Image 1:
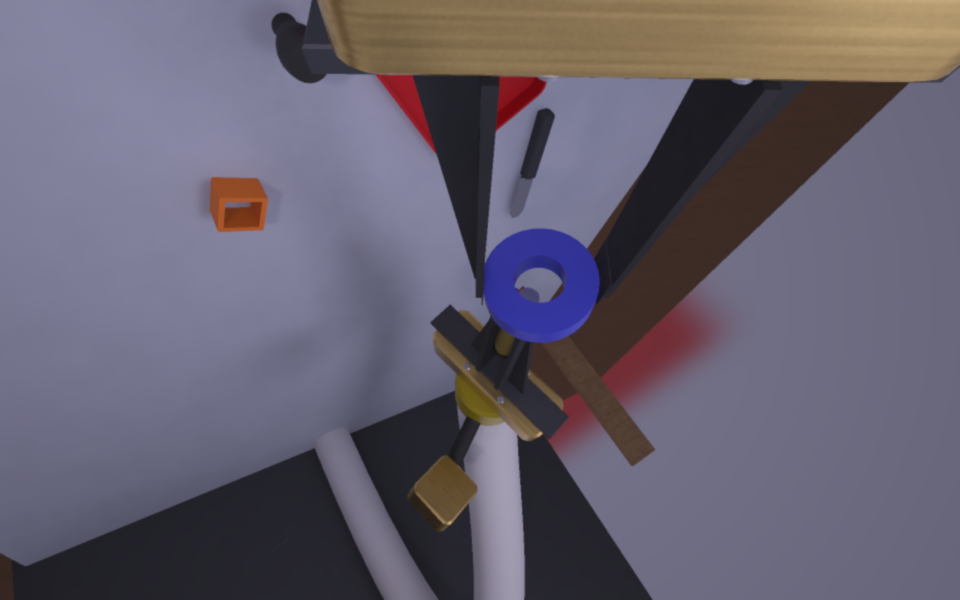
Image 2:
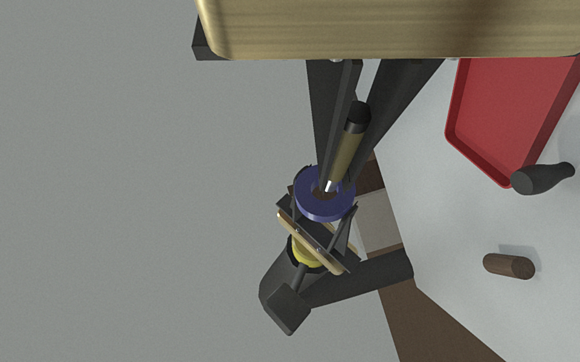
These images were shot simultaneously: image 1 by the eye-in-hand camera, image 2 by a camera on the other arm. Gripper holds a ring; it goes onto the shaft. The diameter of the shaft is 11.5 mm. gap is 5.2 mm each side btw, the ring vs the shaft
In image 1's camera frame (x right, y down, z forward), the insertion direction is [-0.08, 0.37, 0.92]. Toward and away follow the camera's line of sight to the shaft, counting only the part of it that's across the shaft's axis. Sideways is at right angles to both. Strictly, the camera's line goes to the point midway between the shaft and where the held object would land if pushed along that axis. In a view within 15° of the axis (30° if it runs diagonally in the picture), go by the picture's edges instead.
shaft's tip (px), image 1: (528,298)
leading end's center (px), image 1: (538,290)
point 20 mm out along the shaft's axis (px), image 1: (537,280)
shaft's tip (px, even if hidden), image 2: (329,185)
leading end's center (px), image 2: (324,188)
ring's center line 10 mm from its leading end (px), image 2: (324,194)
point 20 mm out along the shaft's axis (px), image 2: (325,195)
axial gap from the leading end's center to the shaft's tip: 9.9 mm
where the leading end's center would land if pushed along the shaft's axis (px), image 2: (326,183)
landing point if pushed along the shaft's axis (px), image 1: (534,298)
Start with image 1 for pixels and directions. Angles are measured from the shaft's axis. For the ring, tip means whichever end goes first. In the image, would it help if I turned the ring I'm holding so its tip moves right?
No
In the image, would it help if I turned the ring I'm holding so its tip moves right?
No
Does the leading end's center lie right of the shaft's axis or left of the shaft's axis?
right
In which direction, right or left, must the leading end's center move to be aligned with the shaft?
left
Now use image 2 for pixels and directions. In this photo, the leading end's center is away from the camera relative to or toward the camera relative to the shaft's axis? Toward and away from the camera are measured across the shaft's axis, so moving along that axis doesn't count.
away
